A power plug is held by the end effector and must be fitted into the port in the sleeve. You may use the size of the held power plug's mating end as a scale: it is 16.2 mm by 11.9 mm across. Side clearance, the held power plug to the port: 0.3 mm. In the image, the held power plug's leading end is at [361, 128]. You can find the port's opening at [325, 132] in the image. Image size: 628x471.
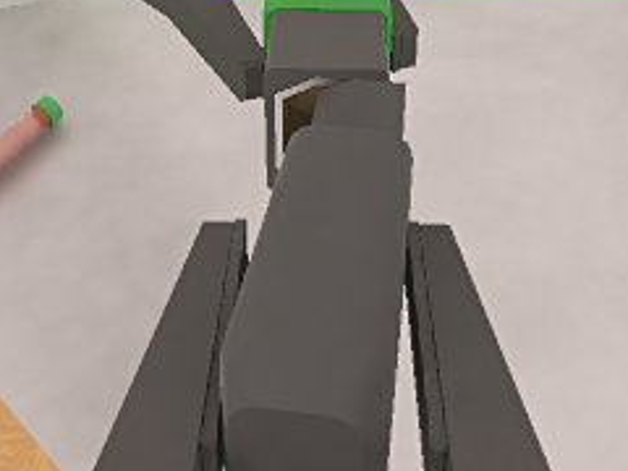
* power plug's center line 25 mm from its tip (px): [340, 240]
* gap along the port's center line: 3.7 mm
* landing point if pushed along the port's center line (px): [361, 113]
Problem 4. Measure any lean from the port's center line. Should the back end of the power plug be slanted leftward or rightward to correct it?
It should be slanted rightward.
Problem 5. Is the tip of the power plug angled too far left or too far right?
Too far right
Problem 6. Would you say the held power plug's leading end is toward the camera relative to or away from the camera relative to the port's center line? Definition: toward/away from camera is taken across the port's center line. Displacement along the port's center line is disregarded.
toward
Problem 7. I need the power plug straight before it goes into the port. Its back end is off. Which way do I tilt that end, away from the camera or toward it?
Away from the camera.
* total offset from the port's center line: 6.2 mm
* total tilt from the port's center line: 9 degrees
